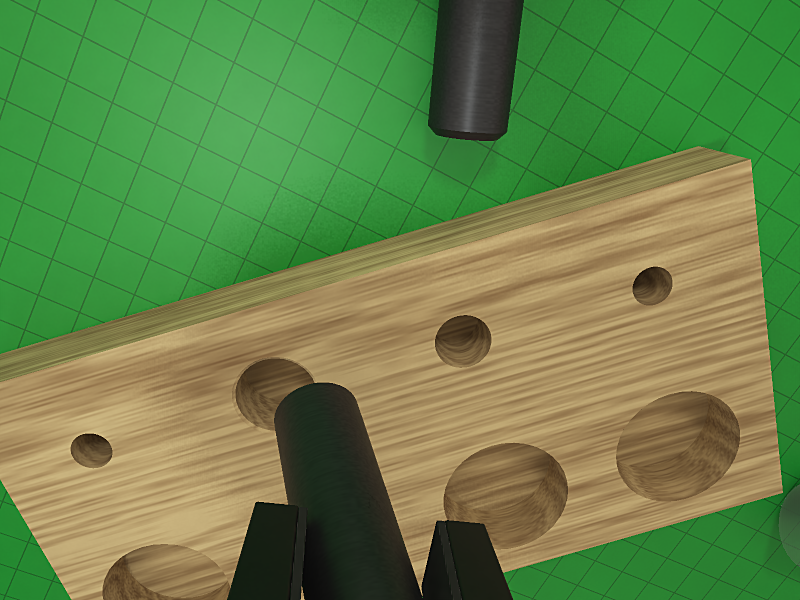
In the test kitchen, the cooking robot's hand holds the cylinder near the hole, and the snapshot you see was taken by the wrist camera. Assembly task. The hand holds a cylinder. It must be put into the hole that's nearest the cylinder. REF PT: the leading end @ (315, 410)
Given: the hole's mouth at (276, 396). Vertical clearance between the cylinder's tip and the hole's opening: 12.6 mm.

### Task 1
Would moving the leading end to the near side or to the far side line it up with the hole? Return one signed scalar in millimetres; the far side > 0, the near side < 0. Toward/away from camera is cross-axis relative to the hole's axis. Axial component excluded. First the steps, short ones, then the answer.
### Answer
Leading end at (315, 410), hole at (276, 396)
Gap along the axis ≈ 12.6 mm
Pushed straight in, it lands at (317, 384)
Its miss has a component of 16.7 px to the near side
Scale that way ≈ 3.73 px/mm
Offset = 16.7 / 3.73 = 4.5 mm
Answer: +4.5

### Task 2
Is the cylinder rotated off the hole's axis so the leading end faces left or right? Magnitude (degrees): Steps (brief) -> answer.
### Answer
Leading end at (315, 410)
30 mm back along its center line: (341, 514)
If it were straight, that would be at (309, 491)
The difference has a component of 36.5 px right
At about 5.45 px/mm, that's 36.5 / 5.45 = 6.7 mm
Its tail end leans asin(6.7 / 30) = 13° that way, so its leading end points left
Answer: left, 13°

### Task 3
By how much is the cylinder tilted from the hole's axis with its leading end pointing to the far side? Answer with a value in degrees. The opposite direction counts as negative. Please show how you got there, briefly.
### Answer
Leading end at (315, 410)
30 mm back along its center line: (341, 514)
If it were straight, that would be at (309, 491)
The difference has a component of 23.8 px to the far side
At about 4.6 px/mm, that's 23.8 / 4.6 = 5.2 mm
Its tail end leans asin(5.2 / 30) = 10° that way, so its leading end points to the near side
Answer: -10

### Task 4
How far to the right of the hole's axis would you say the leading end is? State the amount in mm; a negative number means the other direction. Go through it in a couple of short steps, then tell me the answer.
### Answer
Leading end at (315, 410), hole at (276, 396)
Gap along the axis ≈ 12.6 mm
Pushed straight in, it lands at (317, 384)
Its miss has a component of 39.1 px right
Scale that way ≈ 4.2 px/mm
Offset = 39.1 / 4.2 = 9.3 mm
Answer: +9.3
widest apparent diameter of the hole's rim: 82 px
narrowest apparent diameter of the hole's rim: 72 px
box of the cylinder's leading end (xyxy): [281, 383, 347, 435]
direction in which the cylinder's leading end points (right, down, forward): [-0.27, -0.52, 0.81]
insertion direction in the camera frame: [-0.08, -0.34, 0.94]
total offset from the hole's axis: 10.3 mm
